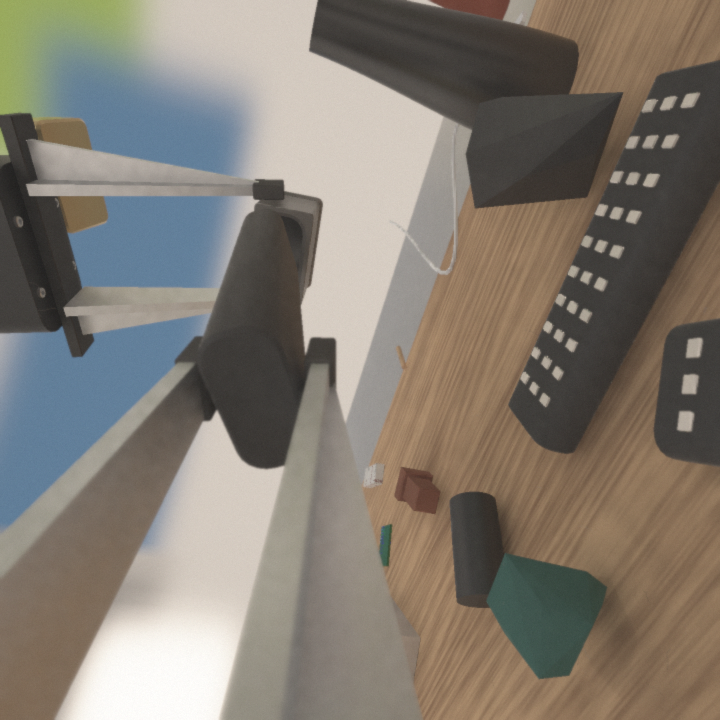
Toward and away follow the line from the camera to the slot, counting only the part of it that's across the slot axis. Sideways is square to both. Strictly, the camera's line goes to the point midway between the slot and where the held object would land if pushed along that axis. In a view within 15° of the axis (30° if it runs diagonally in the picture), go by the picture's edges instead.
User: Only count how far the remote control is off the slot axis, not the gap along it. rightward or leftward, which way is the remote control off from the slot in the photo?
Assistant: leftward

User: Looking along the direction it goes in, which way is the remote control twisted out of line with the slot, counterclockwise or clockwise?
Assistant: It's twisted 23° counterclockwise out of line.

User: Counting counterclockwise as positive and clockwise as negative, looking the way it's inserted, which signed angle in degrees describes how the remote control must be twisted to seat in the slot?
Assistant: -23°

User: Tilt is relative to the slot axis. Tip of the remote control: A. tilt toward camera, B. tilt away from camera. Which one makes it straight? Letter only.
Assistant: A

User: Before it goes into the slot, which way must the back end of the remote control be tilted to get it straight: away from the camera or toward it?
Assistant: The back end must be tilted 6° away from the camera.

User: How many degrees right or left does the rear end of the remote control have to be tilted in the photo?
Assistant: 7° left.

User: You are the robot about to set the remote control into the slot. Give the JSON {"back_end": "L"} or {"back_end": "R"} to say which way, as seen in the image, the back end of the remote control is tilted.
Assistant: {"back_end": "R"}

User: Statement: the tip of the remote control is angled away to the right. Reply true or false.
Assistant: false

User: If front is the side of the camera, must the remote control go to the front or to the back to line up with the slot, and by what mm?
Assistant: To the back, 3.5 mm.

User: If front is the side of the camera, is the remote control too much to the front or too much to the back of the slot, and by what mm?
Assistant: Too much to the front, 3.5 mm.

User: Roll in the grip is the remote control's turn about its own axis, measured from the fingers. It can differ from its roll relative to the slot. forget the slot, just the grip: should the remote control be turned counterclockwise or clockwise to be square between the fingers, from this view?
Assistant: clockwise
